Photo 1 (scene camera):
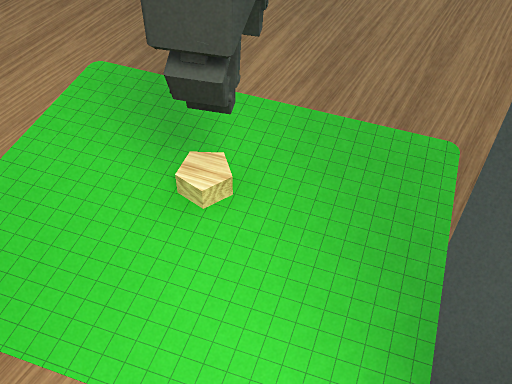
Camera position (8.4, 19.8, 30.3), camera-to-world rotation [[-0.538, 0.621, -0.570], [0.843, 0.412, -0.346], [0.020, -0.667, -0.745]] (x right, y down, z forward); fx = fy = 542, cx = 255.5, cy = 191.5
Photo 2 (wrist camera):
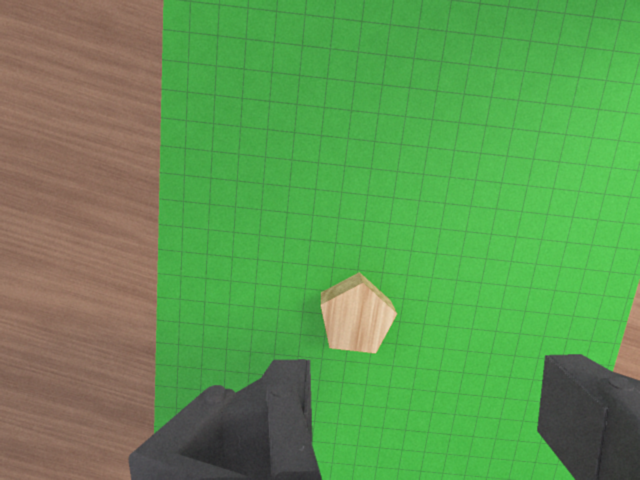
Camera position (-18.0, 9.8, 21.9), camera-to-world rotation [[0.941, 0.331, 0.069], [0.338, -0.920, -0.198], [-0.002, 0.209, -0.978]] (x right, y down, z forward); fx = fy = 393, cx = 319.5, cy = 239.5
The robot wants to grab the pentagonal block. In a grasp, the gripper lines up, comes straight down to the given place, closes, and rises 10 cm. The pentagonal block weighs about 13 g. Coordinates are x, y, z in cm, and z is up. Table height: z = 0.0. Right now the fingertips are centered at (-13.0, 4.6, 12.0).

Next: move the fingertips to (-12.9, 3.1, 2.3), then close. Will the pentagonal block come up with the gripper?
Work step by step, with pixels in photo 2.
Open fingertips: (308, 313) and (429, 311)
Their height above the table: 2.3 cm
Way in: clear.
Between the pads: nothing. They close 0.3 cm short of it.
Answer: No

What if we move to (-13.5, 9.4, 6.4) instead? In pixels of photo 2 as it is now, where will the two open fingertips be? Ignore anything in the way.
(342, 207) and (504, 204)

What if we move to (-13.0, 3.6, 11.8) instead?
(299, 424) and (519, 420)

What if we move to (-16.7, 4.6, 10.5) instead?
(201, 333) and (407, 329)

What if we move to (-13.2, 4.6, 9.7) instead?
(308, 355) and (498, 351)

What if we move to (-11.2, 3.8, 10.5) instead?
(355, 407) and (553, 403)

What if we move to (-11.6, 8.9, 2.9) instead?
(372, 220) and (504, 217)

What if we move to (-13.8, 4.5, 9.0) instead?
(291, 343) and (472, 340)

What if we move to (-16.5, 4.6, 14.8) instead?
(145, 429) and (459, 423)
